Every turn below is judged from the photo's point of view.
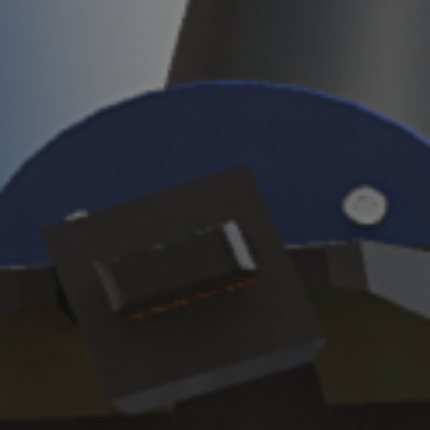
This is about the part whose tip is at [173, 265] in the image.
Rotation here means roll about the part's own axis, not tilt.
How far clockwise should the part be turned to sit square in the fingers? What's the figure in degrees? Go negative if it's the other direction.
14
